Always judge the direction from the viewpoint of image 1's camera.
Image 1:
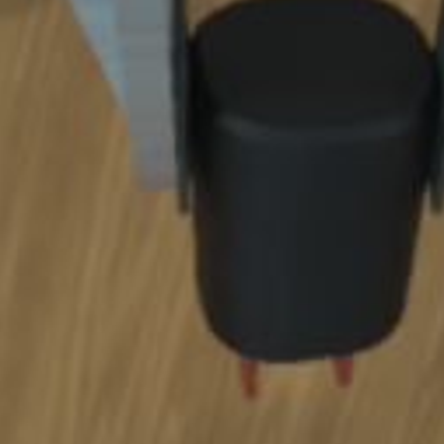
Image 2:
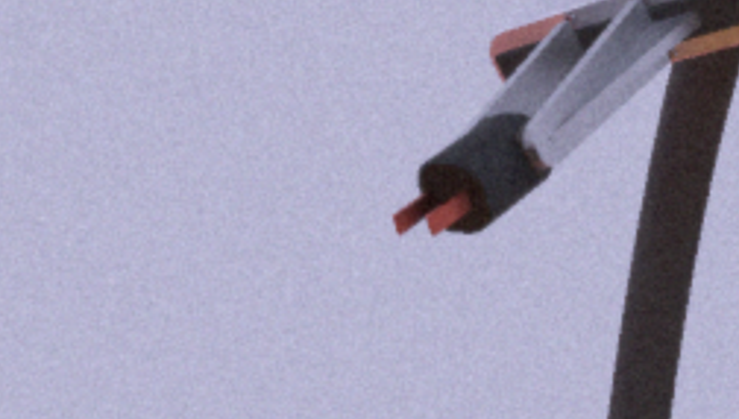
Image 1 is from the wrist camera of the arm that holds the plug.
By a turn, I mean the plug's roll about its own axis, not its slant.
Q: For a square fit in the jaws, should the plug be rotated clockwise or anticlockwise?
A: Clockwise

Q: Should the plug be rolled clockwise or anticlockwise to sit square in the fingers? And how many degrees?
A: 9 degrees clockwise
